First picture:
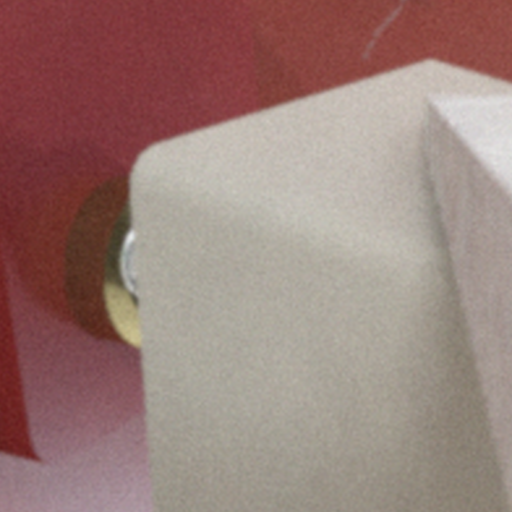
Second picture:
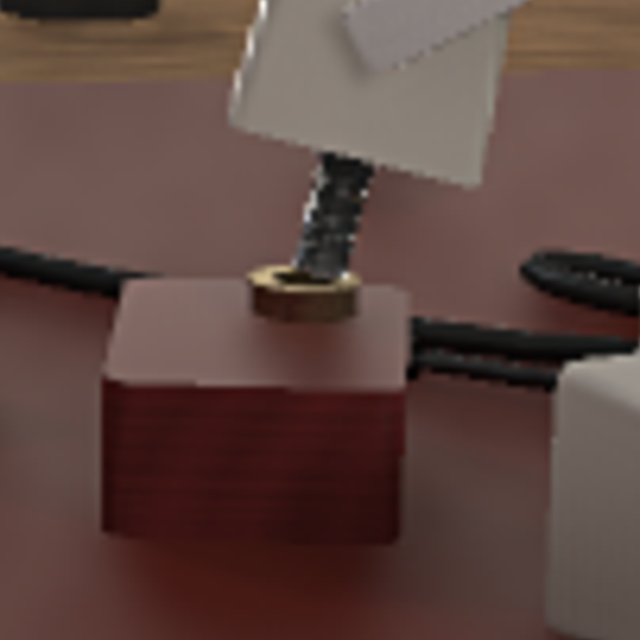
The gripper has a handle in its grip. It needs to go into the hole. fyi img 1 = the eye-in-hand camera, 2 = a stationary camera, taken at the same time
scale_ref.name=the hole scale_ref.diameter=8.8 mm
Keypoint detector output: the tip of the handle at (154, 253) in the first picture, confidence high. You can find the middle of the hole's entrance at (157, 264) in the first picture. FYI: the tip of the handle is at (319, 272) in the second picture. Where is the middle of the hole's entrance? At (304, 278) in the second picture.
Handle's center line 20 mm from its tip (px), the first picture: (332, 318)
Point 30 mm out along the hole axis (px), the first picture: (479, 309)
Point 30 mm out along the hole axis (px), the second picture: (312, 49)
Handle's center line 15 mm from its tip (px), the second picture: (347, 160)
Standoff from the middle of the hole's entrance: 1.3 mm
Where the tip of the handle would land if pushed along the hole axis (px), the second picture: (319, 281)
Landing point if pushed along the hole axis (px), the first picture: (141, 251)

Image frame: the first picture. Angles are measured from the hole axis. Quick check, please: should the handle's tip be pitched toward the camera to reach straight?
Yes

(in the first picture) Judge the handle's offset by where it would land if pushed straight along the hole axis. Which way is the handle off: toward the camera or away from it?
Toward the camera, 2.5 mm.

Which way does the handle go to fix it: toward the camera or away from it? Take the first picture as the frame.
Away from the camera, 2.5 mm.

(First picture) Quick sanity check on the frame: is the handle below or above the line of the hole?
Above

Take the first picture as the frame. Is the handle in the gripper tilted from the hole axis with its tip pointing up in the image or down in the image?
Up

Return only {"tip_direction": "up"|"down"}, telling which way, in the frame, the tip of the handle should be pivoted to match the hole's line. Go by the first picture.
{"tip_direction": "down"}

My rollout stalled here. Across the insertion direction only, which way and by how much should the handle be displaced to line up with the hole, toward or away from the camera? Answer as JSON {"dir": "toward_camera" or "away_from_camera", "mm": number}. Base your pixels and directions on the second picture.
{"dir": "away_from_camera", "mm": 1.8}

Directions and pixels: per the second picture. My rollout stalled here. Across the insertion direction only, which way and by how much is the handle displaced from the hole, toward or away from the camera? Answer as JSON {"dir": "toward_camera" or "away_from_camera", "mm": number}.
{"dir": "toward_camera", "mm": 1.8}
